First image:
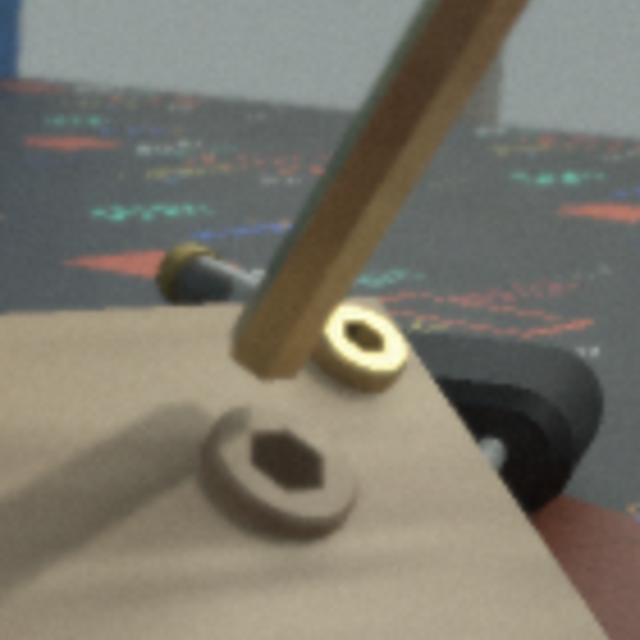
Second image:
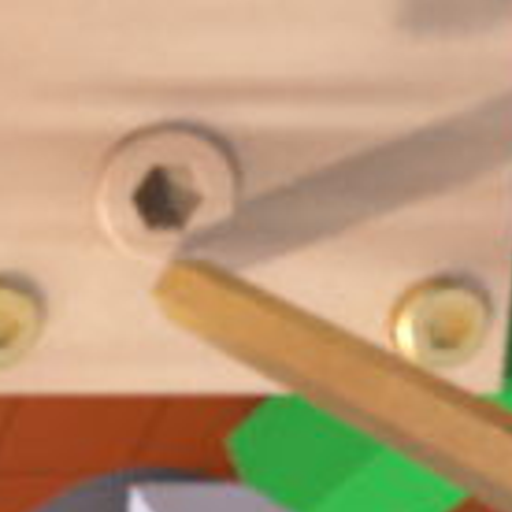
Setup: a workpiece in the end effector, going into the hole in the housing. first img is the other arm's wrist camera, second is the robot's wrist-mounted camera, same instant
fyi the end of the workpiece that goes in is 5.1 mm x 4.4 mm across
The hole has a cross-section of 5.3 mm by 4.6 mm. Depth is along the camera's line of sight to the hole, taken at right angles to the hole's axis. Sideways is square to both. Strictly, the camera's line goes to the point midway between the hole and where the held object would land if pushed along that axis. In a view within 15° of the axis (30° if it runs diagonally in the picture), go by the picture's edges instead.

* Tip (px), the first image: (260, 358)
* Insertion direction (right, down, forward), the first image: [-0.30, 0.70, 0.65]
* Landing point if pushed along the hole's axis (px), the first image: (241, 389)
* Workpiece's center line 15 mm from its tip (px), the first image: (366, 181)
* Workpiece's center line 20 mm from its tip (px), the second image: (335, 369)
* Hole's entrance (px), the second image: (170, 197)
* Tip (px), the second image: (184, 288)
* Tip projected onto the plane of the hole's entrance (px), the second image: (165, 278)
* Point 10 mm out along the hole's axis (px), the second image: (239, 229)
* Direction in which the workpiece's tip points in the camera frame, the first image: [-0.30, 0.70, 0.65]
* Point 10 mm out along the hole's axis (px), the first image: (358, 348)
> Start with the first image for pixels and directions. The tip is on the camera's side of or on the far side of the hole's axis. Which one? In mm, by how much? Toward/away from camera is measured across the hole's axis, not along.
3.7 mm to the far side
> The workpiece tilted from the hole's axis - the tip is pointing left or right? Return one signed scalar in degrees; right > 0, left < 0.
0
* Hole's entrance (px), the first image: (287, 460)
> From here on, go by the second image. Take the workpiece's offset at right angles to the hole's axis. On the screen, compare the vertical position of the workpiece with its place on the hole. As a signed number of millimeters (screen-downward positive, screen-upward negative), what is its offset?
+5.3 mm
